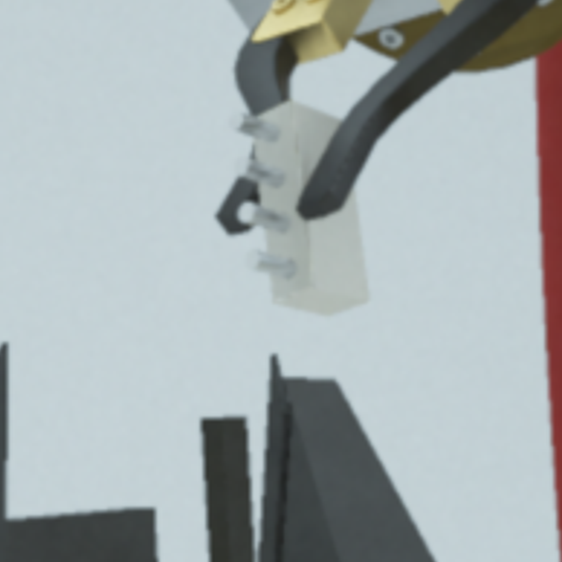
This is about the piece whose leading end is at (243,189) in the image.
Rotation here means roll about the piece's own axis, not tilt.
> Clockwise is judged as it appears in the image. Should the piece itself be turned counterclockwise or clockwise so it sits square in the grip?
clockwise

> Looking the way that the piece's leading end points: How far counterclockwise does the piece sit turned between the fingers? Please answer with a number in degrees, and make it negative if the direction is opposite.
-10

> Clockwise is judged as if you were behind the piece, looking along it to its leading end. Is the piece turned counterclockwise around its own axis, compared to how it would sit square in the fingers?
no

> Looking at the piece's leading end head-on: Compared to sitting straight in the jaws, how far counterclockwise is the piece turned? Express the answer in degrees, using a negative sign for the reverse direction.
10
